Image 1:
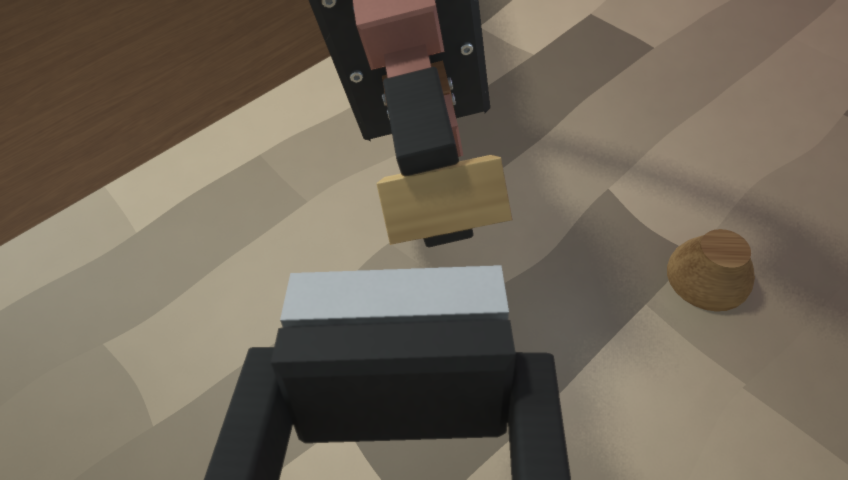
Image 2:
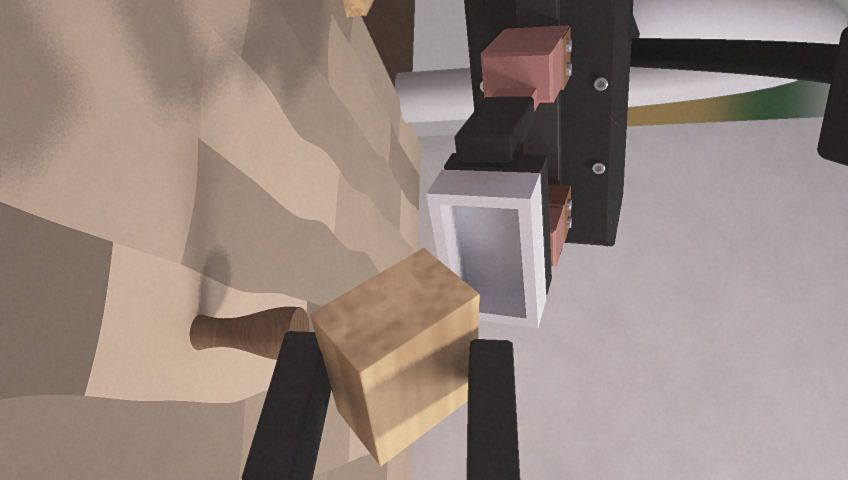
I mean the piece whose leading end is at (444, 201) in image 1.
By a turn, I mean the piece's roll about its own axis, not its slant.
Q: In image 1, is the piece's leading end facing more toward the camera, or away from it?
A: Toward
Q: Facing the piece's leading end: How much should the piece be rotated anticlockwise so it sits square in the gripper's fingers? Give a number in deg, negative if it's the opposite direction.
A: 3
